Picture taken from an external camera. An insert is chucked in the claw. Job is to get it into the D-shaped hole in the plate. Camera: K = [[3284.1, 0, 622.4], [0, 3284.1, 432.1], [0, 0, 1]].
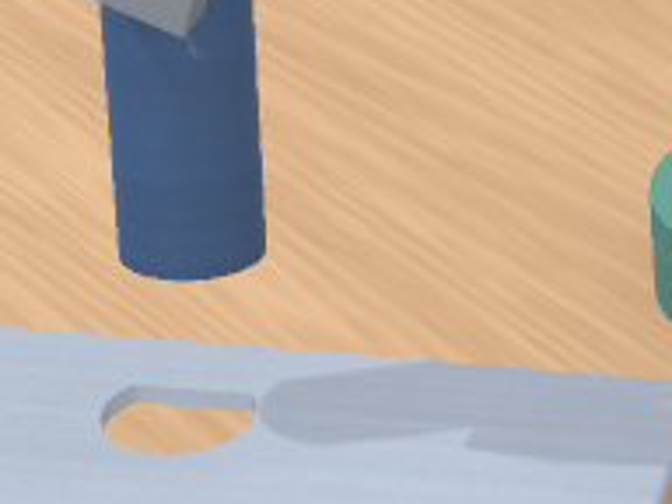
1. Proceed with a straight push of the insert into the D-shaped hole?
Not yet. Tilt the insert's rear end 4.3° to the near side, pivoting on its tip. Twist it 2.3° counterclockwise, as seen from its rear end. Move the insert 0.0031 m left and 0.0013 m to the far side. Then push it straight in.
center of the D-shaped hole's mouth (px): [178, 413]
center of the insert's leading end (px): [192, 250]
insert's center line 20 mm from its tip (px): [180, 63]
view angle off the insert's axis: 66.5°
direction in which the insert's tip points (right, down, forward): [0.00, 0.89, 0.45]
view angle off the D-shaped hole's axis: 59.3°
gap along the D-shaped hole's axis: 0.0195 m
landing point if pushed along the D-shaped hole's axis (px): [209, 416]
